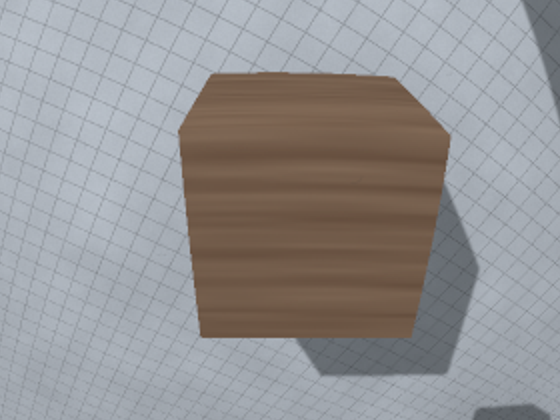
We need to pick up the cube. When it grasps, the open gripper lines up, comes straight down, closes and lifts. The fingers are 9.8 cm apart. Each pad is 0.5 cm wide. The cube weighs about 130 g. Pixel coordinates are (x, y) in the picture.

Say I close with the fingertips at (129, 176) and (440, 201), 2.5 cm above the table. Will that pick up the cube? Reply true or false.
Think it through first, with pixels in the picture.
Way in: clear.
The fingers overlap it by 3.5 cm from their tips.
Width at the pads: 6.0 cm
Once gripped, the pads press on it about 5° from head-on.
Weight: about 130 g
Center of mass: (306, 193), 0.1 cm horizontally from the middle of where it's gripped
The pads can hold that.
Answer: true
